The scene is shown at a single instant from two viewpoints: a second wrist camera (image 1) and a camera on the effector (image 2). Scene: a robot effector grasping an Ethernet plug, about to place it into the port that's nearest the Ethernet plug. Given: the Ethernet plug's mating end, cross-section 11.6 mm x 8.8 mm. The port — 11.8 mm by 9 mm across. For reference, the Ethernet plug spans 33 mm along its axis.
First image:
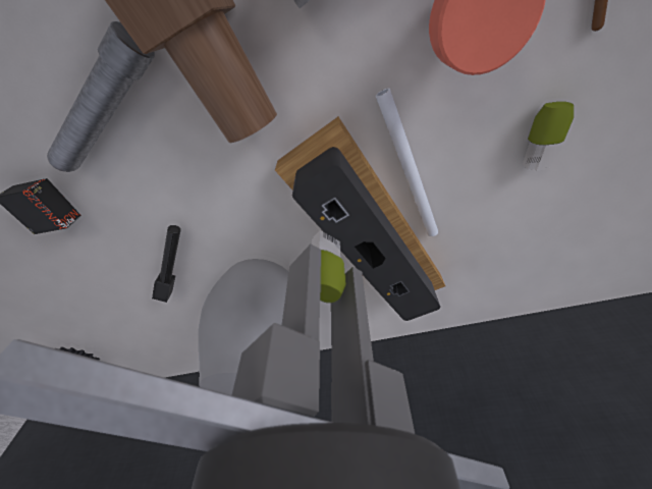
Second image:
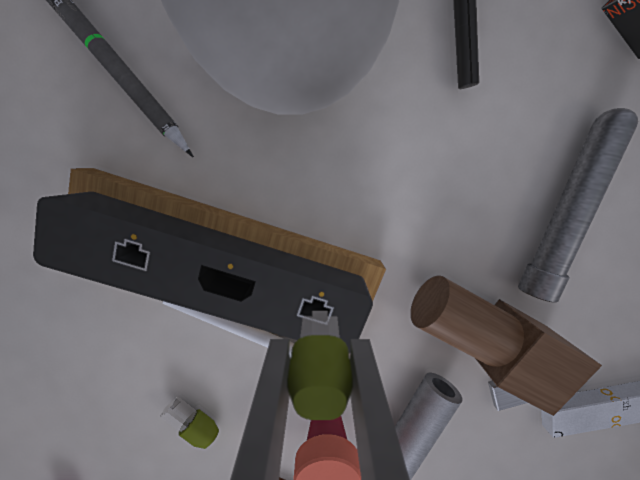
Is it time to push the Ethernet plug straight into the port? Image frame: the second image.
Not yet. Turn the Ethernet plug 18° clockwise, as seen from its tail end. Shift the Ethernet plug 1.9 mm left and 5.9 mm to the far side. Then slide it straight in.
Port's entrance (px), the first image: (335, 210)
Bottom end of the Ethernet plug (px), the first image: (325, 239)
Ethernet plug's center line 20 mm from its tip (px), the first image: (325, 270)
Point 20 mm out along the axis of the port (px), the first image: (336, 234)
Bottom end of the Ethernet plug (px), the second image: (319, 325)
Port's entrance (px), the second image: (315, 311)
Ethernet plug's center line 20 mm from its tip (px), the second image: (319, 365)
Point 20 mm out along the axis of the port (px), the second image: (314, 340)
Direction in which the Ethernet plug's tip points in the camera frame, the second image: [0.00, -0.26, 0.97]
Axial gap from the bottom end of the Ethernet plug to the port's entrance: 19.7 mm
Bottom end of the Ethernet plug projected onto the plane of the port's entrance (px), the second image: (319, 298)
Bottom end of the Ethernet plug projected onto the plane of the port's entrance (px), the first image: (325, 216)
